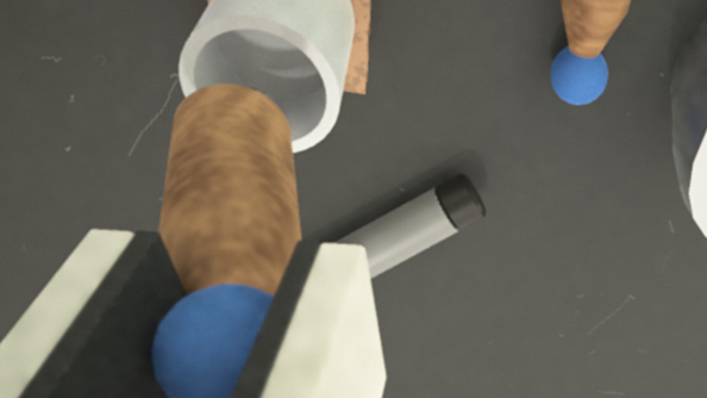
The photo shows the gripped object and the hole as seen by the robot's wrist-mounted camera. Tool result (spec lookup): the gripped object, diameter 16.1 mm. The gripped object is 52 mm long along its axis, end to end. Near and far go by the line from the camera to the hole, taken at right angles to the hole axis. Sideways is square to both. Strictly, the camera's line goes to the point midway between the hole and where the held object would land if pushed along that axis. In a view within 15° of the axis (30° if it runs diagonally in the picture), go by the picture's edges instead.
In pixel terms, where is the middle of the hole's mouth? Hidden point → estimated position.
(262, 90)
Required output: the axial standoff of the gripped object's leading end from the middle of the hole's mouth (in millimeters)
8.0
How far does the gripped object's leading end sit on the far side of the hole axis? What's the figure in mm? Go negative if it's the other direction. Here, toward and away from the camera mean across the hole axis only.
3.9
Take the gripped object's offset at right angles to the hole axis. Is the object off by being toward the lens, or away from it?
Away from the lens, 3.9 mm.
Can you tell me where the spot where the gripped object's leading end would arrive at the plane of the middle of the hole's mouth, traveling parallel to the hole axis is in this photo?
(244, 105)
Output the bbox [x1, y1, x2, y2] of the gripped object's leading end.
[177, 85, 287, 173]
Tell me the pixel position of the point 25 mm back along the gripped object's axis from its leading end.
(232, 234)
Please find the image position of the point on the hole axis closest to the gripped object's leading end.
(252, 116)
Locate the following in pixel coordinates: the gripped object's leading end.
(234, 131)
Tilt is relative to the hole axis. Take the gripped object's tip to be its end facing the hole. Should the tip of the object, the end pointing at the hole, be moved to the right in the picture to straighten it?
Yes
